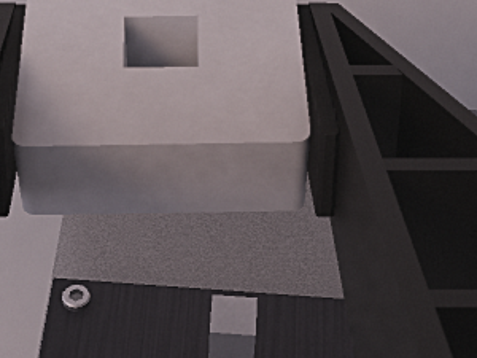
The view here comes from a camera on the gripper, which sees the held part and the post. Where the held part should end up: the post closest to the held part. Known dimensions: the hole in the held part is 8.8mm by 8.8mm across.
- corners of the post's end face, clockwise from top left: (212, 294), (257, 297), (255, 335), (209, 332)
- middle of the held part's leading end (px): (163, 111)
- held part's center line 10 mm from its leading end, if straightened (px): (163, 53)
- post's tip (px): (233, 314)
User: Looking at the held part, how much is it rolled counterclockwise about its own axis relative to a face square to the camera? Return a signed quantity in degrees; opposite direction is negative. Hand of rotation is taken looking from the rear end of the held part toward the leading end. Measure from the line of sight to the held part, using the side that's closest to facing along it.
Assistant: -1
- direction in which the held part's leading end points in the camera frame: [0.02, 0.72, 0.69]
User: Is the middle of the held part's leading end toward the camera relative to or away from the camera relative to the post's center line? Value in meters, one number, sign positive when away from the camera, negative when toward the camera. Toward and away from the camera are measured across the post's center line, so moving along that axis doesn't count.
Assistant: 0.003
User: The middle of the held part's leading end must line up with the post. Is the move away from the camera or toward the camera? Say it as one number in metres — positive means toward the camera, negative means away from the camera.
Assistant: 0.003
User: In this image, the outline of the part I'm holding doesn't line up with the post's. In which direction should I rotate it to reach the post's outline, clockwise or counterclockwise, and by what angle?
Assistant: Clockwise, 5°.
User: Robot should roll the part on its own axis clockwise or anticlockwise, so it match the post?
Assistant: clockwise
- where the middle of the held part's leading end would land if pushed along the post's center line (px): (163, 292)
